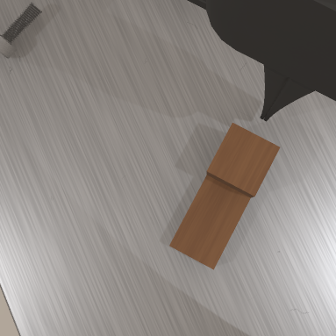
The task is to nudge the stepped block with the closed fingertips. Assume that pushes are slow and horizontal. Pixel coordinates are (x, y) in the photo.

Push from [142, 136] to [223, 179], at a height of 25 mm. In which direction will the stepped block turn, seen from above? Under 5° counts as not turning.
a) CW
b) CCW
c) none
c
